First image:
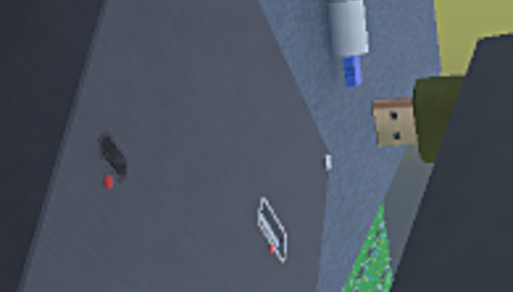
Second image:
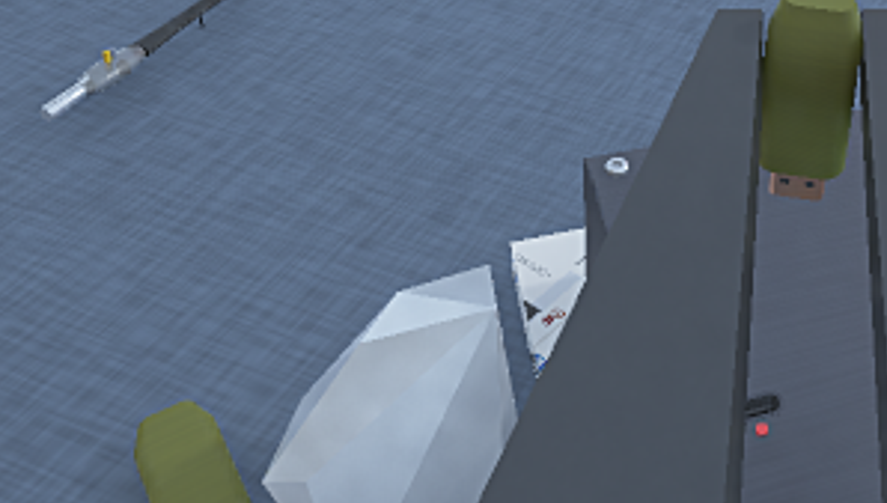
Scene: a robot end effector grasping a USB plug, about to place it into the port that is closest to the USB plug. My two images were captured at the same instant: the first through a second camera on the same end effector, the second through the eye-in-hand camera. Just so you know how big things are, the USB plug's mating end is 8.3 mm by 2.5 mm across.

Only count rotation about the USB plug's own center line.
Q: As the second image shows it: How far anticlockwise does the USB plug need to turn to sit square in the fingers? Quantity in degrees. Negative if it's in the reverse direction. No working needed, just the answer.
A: 6.2
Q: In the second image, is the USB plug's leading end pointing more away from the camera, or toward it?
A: Away
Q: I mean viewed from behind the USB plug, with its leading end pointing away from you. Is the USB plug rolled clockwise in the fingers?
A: Yes
